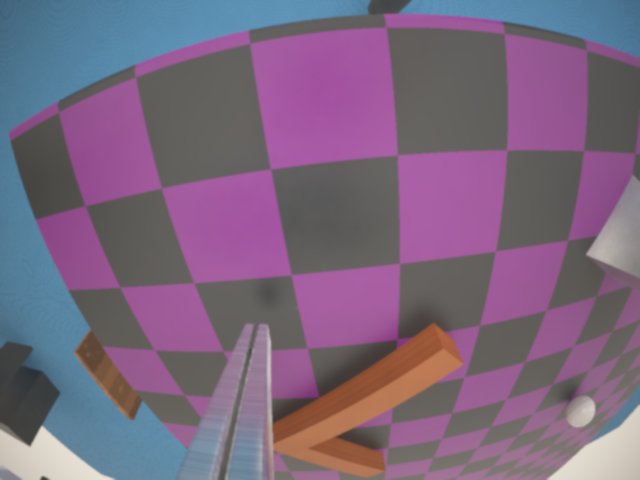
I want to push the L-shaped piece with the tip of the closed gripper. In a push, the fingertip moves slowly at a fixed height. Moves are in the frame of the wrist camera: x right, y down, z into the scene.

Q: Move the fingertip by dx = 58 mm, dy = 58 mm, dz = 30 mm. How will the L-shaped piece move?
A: It slides, and turns clockwise by about 15° (seen from above).

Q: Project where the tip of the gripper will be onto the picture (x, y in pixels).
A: (371, 408)

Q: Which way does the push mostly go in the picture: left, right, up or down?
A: right

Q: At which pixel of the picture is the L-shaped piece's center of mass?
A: (345, 428)
